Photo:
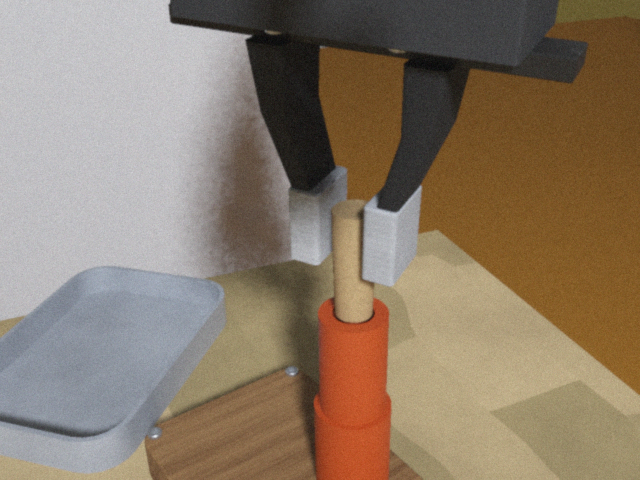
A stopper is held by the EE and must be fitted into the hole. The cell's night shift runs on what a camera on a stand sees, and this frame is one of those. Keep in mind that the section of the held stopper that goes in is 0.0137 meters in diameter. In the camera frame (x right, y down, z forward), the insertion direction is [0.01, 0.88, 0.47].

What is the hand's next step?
It's lined up and straight, so slide it straight in.
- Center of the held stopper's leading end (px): [353, 311]
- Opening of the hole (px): [353, 312]
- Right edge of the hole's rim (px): [374, 312]
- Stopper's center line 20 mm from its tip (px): [354, 258]
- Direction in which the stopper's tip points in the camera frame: [0.01, 0.88, 0.47]

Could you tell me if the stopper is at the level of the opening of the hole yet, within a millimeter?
Yes
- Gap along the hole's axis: 0.2 mm
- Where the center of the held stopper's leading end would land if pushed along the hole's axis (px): [353, 312]
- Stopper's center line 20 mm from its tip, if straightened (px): [354, 258]
